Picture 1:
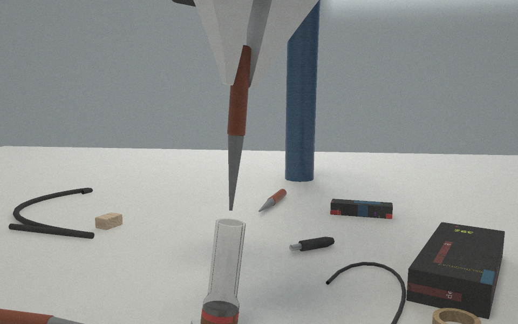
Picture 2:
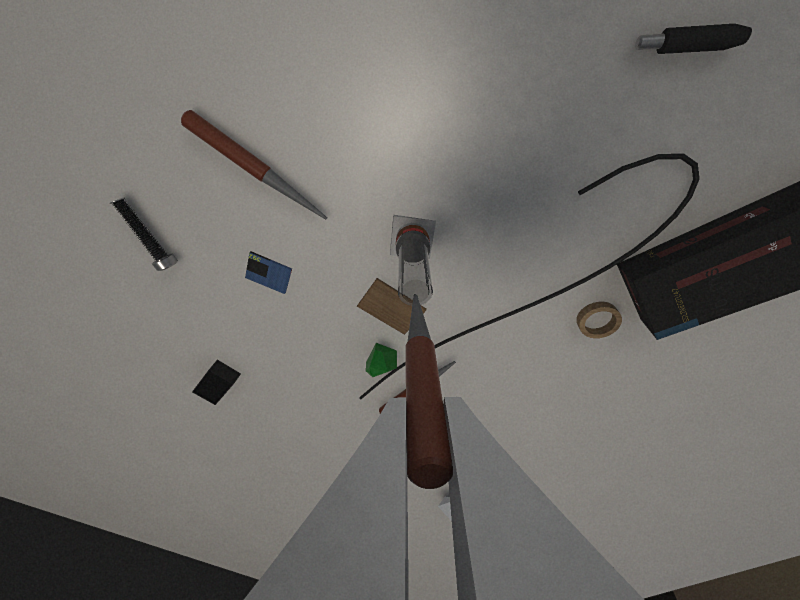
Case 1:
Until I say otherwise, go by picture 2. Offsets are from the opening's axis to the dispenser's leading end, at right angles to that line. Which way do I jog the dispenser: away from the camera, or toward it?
away

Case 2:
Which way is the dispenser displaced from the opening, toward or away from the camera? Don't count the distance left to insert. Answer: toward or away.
toward

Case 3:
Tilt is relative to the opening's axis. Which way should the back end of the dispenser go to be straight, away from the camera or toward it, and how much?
Away from the camera, 7 degrees.

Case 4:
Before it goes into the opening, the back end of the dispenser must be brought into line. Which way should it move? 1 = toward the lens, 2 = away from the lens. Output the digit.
2

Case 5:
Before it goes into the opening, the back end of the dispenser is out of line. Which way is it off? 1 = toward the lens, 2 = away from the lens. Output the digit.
1
